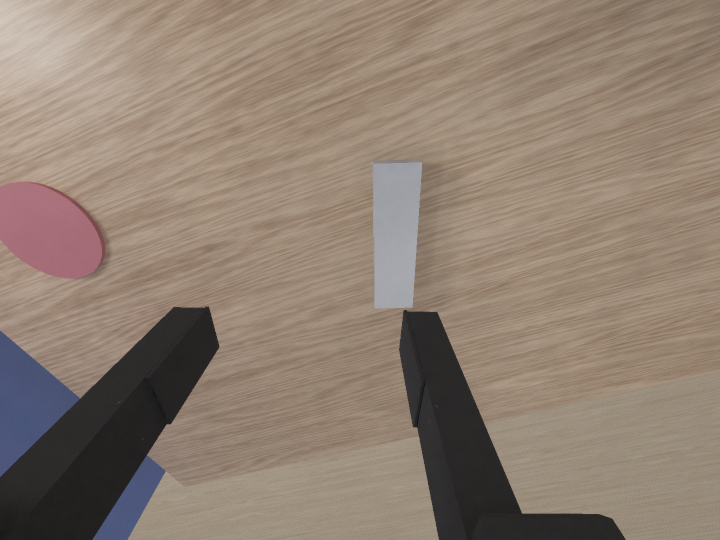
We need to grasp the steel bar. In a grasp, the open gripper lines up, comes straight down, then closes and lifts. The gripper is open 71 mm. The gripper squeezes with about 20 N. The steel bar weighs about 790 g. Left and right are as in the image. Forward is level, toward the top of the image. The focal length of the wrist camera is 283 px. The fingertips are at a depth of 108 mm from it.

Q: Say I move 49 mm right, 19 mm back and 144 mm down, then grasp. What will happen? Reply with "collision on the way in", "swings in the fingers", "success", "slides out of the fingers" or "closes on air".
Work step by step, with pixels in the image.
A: Open fingertips: [351, 239] and [433, 241]
Their height above the table: 16 mm
Way in: clear.
The fingers overlap it by 6 mm from their tips.
Width at the pads: 37 mm
Once gripped, the pads press on it head-on.
Weight: about 790 g
Center of mass: [394, 239], 2 mm horizontally from the middle of where it's gripped
The pads can hold that.
Answer: success
